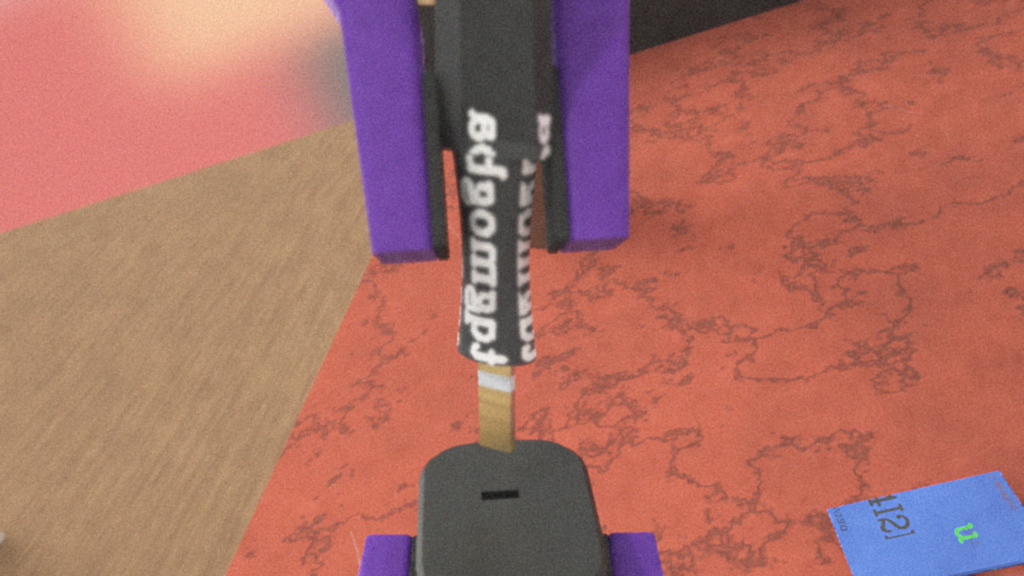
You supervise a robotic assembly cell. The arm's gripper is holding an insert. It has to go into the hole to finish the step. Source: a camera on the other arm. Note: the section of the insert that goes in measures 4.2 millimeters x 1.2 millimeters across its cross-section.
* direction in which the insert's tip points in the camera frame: [0.00, 0.93, 0.37]
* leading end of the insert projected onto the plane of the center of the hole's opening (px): (499, 488)
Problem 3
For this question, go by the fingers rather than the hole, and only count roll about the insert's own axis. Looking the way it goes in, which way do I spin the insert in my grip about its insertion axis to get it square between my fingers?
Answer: Counterclockwise
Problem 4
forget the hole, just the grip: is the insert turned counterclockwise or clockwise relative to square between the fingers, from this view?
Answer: clockwise
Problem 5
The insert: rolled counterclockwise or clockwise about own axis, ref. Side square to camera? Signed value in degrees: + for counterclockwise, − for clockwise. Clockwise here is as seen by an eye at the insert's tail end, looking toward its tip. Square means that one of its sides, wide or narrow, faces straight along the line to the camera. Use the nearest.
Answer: -28
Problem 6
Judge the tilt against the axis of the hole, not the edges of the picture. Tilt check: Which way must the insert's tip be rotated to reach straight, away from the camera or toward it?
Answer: The tip must be rotated 4° away from the camera.
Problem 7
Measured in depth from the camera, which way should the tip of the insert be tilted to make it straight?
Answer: Away from the camera
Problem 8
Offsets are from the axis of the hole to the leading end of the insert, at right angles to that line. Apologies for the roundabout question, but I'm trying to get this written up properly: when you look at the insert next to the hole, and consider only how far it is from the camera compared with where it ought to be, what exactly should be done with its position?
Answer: Move it closer to the camera
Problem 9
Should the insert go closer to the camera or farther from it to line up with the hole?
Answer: Closer
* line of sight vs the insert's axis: 58 degrees
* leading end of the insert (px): (497, 446)
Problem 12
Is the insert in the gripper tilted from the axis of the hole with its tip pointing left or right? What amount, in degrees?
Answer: 1 degree left
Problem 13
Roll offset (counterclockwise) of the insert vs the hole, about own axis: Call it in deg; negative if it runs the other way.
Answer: -31
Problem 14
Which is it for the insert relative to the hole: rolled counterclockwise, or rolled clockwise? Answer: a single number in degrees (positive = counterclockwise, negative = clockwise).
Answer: -31
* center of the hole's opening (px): (500, 494)
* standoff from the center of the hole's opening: 6.3 mm
